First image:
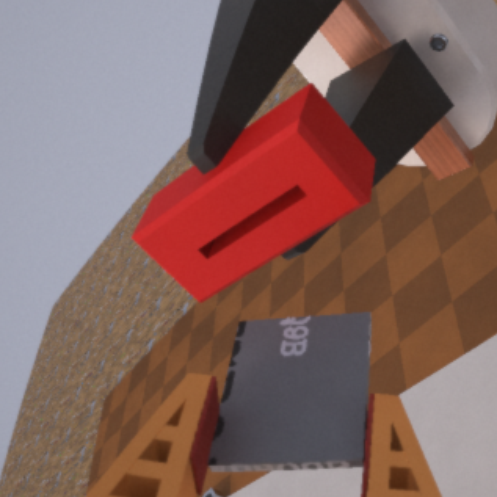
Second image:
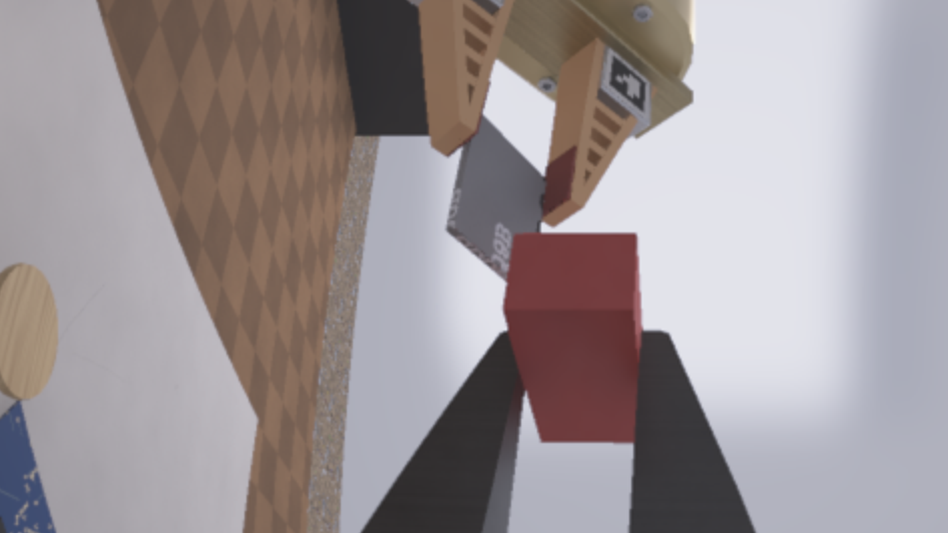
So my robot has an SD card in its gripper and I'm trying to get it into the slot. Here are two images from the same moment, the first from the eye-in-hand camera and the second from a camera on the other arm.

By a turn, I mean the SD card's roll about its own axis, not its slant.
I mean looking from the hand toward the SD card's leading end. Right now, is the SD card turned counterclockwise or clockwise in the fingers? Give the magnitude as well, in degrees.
counterclockwise, 12°

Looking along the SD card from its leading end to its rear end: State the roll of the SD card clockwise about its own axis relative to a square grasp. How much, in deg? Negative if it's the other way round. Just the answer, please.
12

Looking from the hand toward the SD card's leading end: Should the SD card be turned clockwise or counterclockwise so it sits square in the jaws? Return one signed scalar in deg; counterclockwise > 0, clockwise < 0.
-12
